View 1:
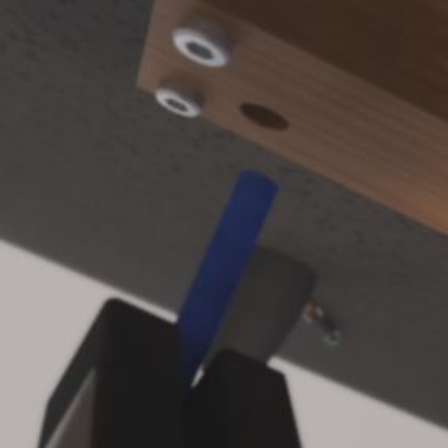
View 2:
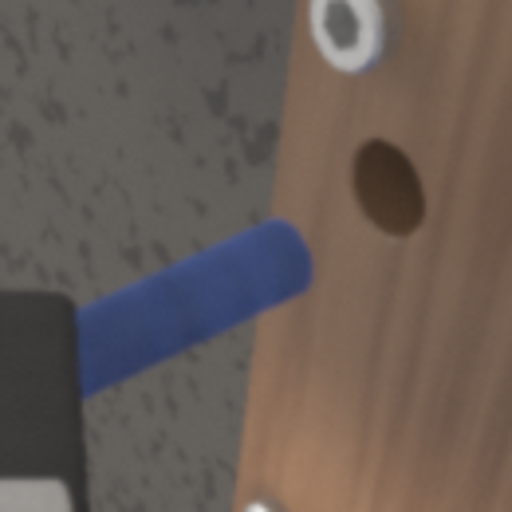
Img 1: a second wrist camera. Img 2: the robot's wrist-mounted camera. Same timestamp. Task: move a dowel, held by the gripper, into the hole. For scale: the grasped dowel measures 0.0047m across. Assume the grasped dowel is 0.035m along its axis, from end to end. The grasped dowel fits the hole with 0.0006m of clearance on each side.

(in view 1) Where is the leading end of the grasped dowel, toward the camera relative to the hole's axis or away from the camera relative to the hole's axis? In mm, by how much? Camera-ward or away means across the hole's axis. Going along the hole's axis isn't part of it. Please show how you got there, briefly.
View 1: tip at (259, 179), hole at (264, 118)
View 2: tip at (286, 256), hole at (386, 191)
Let g be the gap along the axis, d the offset away from view 1's camera, and s the offset to the right in view 1
s ≈ 2.4 mm
In view 1 it looks 6.3 mm out along the axis: 0.94 g + 0.34 d = 6.3
In view 2 it looks 1.0 mm across the axis (down is positive): -0.64 d + 0.76 s = 1.0
Solving: g = 6.2 mm, d = 1.3 mm
=> Away, 1.3 mm
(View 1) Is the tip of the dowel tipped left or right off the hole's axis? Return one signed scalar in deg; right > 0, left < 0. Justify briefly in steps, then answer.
Tip at (259, 179)
20 mm back along its center line: (189, 341)
If it were straight, that would be at (189, 341)
The difference has a component of 0.0 px left
At about 8.9 px/mm, that's 0.0 / 8.9 = 0.0 mm
Its rear end leans asin(0.0 / 20) = 0° that way
=> 0
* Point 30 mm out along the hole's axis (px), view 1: (156, 363)
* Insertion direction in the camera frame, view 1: [0.40, -0.91, 0.04]
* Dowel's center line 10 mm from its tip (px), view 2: (149, 322)
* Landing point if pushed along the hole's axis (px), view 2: (368, 217)
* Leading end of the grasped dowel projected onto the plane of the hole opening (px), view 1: (281, 129)
